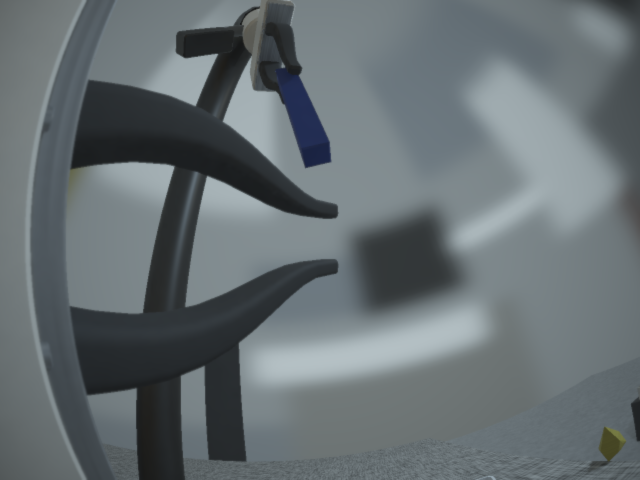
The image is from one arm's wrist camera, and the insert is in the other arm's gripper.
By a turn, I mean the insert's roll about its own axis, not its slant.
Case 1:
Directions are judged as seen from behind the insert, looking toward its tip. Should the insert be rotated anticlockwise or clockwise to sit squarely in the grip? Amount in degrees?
20° anticlockwise

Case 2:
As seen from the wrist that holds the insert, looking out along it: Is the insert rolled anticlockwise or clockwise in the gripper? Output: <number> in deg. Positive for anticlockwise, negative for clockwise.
-20

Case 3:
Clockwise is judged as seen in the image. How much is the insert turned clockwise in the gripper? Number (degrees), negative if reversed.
-20

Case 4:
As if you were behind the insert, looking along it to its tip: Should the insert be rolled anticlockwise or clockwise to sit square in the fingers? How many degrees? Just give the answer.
20° anticlockwise
